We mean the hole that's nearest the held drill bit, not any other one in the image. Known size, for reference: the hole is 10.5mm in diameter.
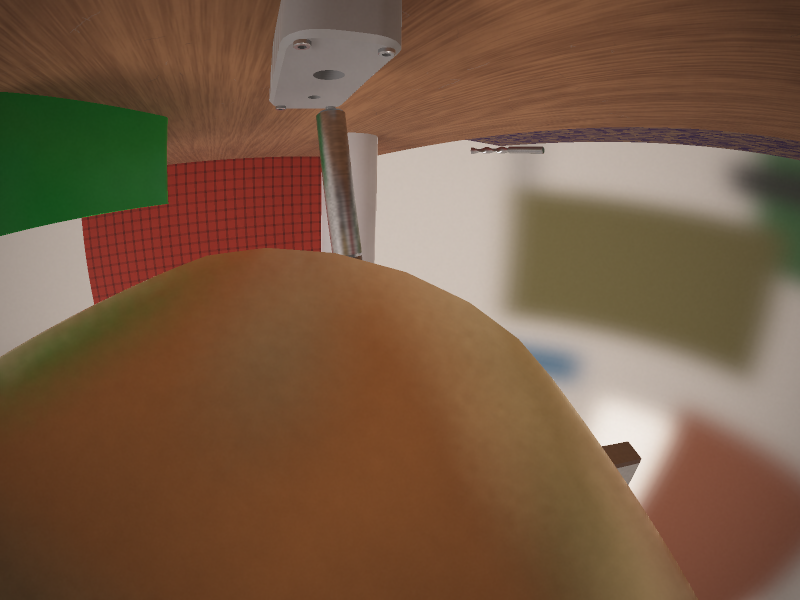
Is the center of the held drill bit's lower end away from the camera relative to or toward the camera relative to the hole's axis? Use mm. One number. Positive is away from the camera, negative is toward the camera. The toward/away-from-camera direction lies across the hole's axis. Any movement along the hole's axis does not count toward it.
4.3
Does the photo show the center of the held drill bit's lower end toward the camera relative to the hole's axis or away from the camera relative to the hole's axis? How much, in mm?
4.3 mm away
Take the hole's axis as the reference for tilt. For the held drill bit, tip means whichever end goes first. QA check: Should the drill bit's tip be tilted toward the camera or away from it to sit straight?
The tip should be tilted 6° toward the camera.
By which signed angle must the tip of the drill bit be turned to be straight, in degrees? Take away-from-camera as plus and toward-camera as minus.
-6°
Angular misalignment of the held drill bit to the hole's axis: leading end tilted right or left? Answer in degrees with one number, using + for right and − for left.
-7
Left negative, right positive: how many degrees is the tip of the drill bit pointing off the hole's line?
-7°
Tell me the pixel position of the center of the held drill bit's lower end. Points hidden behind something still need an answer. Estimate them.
(330,112)
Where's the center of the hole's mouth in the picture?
(328,75)
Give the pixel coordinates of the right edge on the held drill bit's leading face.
(341,111)
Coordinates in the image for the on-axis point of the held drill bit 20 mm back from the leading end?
(336,167)
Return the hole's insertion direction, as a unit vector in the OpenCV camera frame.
[0.01, -0.95, -0.30]
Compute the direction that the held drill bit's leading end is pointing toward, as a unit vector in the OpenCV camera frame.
[-0.12, -0.97, -0.22]
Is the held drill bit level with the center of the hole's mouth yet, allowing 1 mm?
No
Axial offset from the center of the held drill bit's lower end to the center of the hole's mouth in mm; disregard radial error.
12.4 mm
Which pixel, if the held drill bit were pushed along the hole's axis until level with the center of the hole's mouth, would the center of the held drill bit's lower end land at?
(331,79)
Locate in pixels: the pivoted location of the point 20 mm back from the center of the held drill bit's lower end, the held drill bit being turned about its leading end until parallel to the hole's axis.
(329,168)
